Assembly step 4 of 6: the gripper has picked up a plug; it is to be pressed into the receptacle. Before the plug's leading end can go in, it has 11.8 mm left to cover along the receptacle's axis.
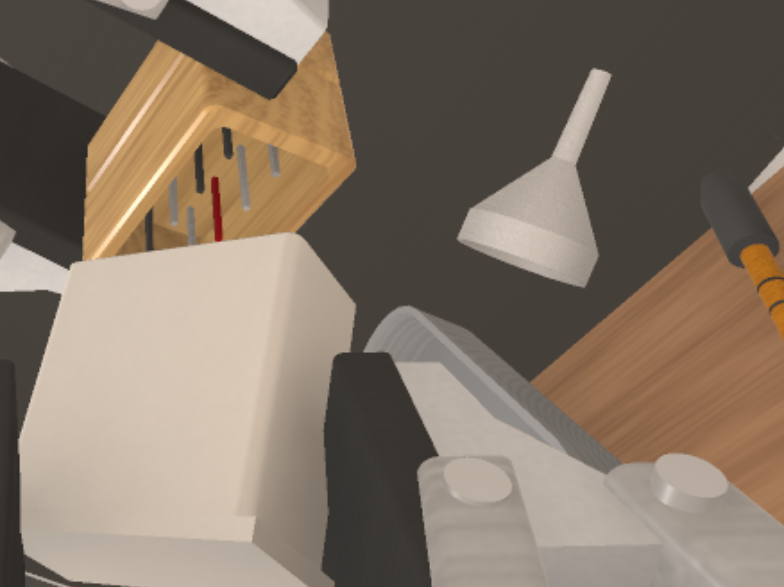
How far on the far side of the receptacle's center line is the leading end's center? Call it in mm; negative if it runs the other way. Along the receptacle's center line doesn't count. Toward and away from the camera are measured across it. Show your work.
Leading end at (208, 284), receptacle at (210, 225)
Gap along the axis ≈ 11.8 mm
Pushed straight in, it lands at (203, 201)
Its miss has a component of 24.3 px toward the camera
Scale that way ≈ 6.12 px/mm
Offset = 24.3 / 6.12 = 4.0 mm
=> -4.0

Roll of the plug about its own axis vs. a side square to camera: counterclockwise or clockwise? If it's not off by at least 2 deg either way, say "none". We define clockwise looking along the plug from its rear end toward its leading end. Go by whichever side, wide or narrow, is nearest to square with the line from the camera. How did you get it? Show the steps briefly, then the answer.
Across its leading end, its midline runs from (103, 296) to (331, 270)
Square to the camera, that would run from (81, 256) to (339, 312)
So it's rolled about 35° counterclockwise
=> counterclockwise

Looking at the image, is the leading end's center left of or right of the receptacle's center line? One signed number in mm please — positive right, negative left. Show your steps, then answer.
Leading end at (208, 284), receptacle at (210, 225)
Gap along the axis ≈ 11.8 mm
Pushed straight in, it lands at (203, 201)
Its miss has a component of 5.6 px left
Scale that way ≈ 8.99 px/mm
Offset = 5.6 / 8.99 = 0.6 mm
=> -0.6

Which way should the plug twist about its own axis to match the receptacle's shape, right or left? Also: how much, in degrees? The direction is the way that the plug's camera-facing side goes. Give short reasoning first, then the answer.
Across its leading end, its midline runs from (103, 296) to (331, 270)
Matched to the receptacle, that would run from (149, 325) to (280, 232)
So it's rolled about 31° right
=> left, 31 deg

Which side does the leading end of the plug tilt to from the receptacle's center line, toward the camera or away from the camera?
toward

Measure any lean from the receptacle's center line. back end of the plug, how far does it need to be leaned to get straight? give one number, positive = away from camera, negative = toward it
-9°

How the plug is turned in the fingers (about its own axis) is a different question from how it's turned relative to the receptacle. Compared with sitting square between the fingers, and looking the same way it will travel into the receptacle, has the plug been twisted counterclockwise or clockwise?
counterclockwise

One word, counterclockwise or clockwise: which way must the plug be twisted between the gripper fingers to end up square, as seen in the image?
clockwise

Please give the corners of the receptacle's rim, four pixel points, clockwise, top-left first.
(216, 123), (336, 170), (205, 310), (99, 274)

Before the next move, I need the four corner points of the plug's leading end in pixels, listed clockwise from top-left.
(66, 261), (298, 228), (360, 308), (137, 327)

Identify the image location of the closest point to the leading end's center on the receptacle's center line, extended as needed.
(216, 307)
